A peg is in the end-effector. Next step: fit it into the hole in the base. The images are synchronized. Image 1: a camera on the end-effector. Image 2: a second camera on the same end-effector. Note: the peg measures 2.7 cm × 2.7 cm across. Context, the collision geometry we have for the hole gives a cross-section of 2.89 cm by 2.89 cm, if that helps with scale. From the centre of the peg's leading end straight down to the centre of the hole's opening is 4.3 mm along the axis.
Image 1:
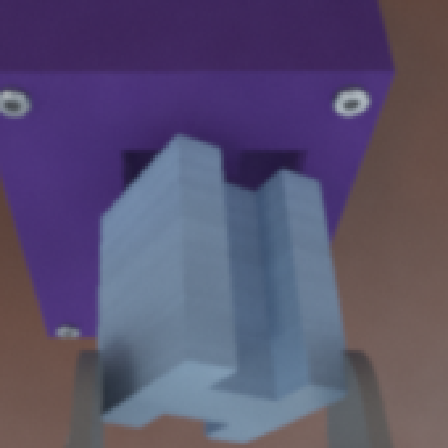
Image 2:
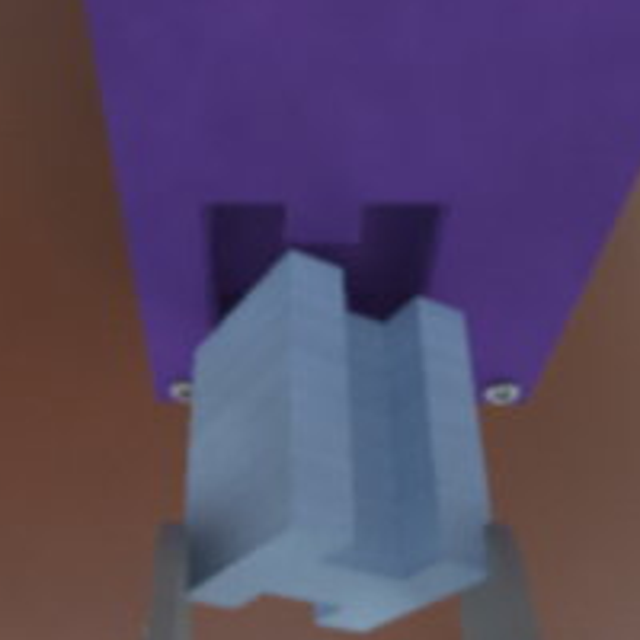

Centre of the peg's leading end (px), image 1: (206, 200)
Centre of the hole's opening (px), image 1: (209, 201)
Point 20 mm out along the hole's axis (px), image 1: (214, 301)
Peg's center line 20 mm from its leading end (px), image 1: (213, 307)
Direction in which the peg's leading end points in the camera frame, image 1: [-0.01, -0.82, 0.57]
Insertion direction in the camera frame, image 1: [-0.01, -0.83, 0.57]
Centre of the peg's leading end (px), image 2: (324, 333)
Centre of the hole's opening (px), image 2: (318, 279)
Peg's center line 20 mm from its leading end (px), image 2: (328, 464)
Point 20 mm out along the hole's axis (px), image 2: (323, 408)
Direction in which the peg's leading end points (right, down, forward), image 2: [0.01, -0.83, 0.56]
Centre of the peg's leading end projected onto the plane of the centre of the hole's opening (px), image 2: (323, 307)
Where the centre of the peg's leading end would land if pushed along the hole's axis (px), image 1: (205, 179)
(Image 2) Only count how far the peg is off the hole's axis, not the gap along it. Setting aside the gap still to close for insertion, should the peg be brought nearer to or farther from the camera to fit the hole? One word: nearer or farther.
nearer
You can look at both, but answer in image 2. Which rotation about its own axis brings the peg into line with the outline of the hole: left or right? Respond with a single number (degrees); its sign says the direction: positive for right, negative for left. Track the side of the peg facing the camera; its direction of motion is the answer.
-28.8
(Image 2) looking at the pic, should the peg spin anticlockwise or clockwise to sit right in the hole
anticlockwise
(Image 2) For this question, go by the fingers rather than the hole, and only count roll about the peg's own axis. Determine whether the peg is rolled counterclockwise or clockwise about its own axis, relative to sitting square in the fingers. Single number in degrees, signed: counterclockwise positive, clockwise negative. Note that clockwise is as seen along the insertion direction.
-28.8
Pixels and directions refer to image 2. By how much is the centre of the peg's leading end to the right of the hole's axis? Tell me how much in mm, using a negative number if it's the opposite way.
0.5
